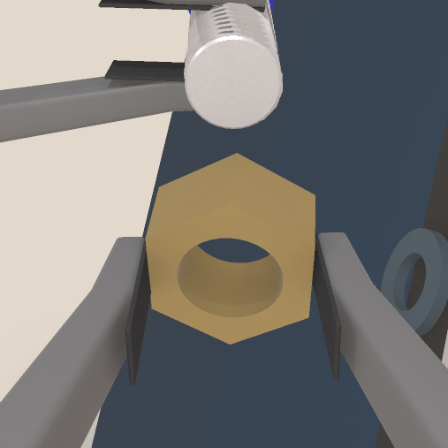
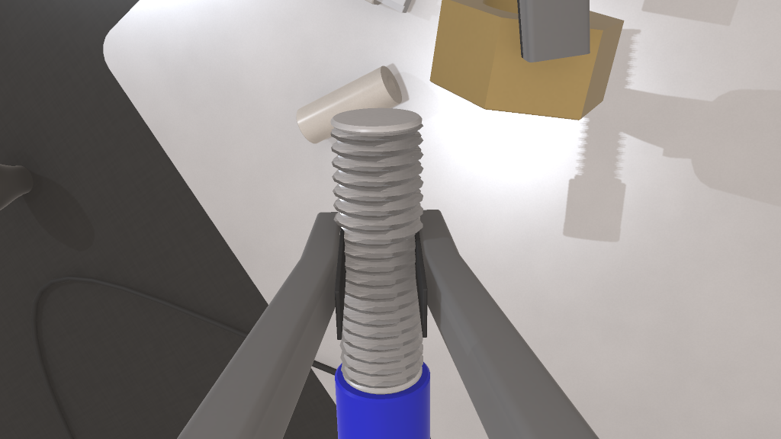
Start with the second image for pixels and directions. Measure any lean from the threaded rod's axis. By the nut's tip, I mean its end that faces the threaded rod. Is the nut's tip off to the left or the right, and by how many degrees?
The left, 8°
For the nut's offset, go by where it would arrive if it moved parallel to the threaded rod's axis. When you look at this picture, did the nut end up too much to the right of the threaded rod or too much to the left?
right
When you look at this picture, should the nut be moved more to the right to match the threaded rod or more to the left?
left
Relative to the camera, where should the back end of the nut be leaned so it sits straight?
Away from the camera
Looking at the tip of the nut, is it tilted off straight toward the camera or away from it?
Away
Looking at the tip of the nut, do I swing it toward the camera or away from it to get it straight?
Toward
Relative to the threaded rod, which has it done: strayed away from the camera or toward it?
away
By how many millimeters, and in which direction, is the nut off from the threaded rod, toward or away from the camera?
3.8 mm away from the camera
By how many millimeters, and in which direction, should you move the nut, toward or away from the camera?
3.8 mm toward the camera
